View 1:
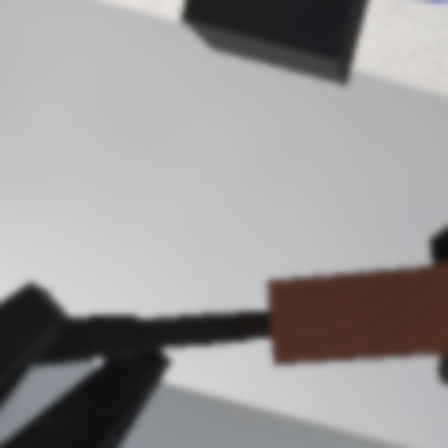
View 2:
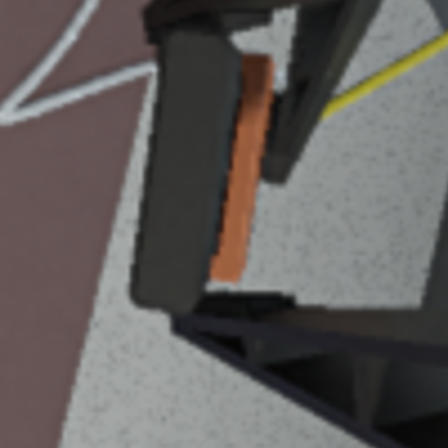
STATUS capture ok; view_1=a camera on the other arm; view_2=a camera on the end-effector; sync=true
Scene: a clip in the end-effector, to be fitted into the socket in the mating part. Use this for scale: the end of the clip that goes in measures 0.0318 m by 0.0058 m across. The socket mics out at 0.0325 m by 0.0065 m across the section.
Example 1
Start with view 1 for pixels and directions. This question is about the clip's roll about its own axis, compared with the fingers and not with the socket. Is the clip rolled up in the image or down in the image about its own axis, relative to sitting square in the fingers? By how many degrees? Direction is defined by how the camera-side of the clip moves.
Down, 13°
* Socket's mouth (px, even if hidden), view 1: (304, 320)
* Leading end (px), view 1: (250, 326)
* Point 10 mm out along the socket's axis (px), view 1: (251, 324)
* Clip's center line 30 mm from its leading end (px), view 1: (101, 337)
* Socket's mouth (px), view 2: (213, 164)
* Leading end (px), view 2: (210, 165)
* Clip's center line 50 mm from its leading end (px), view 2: (180, 171)
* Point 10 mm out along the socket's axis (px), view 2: (209, 165)
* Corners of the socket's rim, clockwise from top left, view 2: (208, 68), (246, 73), (218, 260), (181, 254)
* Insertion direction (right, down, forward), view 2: [0.20, -0.09, 0.97]
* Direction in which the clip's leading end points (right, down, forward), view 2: [0.21, -0.09, 0.97]
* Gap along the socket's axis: 10.3 mm
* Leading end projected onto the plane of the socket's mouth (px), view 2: (215, 165)
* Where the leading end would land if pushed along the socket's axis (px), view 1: (304, 321)
